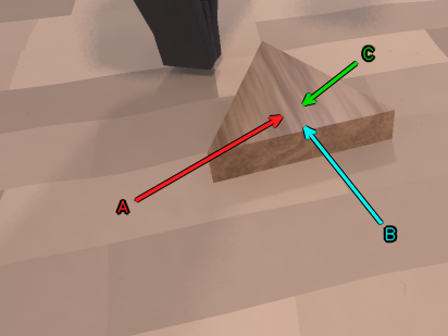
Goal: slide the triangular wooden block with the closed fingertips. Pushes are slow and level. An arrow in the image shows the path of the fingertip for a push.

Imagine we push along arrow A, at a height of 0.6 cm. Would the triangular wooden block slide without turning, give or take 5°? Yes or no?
No
